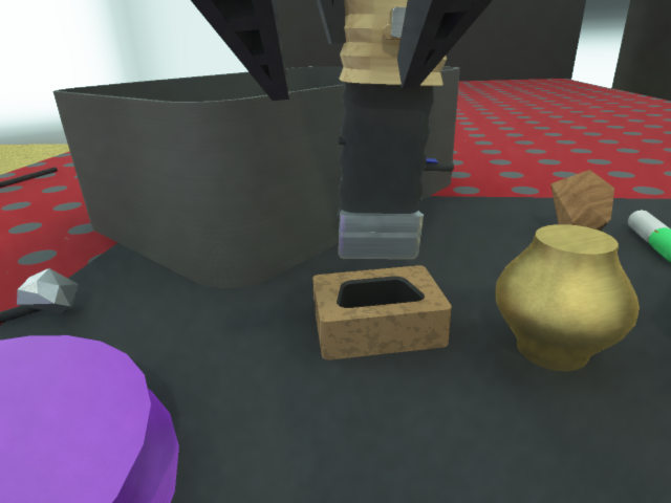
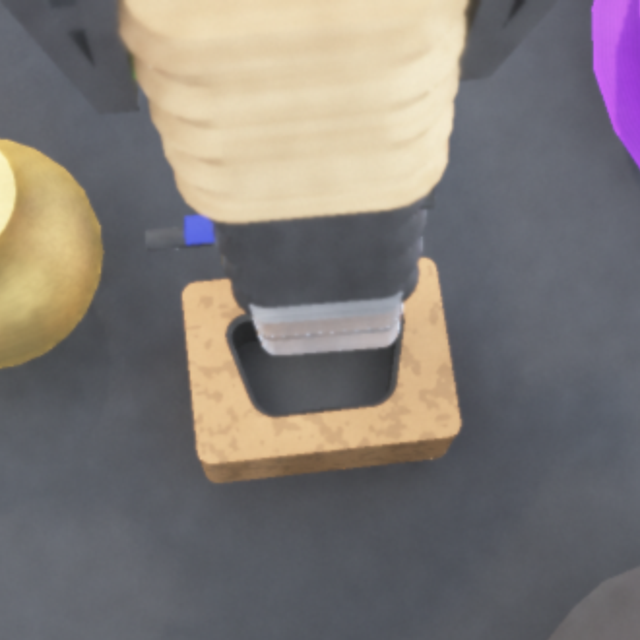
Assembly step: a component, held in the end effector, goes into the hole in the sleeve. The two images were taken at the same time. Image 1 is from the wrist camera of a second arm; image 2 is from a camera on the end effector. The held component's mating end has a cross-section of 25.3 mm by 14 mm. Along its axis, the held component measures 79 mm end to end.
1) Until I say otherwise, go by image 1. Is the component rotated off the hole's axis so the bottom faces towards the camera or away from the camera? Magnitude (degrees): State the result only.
Towards, 1°
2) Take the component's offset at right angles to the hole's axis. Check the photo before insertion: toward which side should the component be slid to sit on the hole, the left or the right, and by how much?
The right, 0.7 mm
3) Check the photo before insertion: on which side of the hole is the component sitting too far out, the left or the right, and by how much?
The left, 0.7 mm
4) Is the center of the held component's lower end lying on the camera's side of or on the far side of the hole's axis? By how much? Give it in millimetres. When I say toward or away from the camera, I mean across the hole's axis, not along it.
Camera's side, 2.2 mm
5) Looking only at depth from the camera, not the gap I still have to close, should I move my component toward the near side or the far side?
Toward the far side.
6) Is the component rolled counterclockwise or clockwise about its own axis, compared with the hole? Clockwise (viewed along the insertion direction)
Clockwise
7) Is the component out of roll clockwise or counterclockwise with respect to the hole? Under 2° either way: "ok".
Clockwise
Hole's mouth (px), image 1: x=377, y=290
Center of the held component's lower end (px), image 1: x=375, y=250
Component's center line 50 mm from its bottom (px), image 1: x=389, y=85
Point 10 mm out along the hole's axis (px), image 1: x=377, y=264
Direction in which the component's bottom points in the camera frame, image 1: [-0.04, 0.91, 0.42]
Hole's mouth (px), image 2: x=319, y=358
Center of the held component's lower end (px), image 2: x=327, y=308
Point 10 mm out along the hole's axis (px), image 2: x=320, y=337
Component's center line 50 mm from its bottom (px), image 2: x=307, y=127
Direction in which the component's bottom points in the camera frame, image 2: [0.09, 0.22, 0.97]
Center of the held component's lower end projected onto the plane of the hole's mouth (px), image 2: x=324, y=346
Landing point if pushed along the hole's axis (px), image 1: x=375, y=293
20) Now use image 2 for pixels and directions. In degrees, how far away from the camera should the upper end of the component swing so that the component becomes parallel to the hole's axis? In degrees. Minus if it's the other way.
1
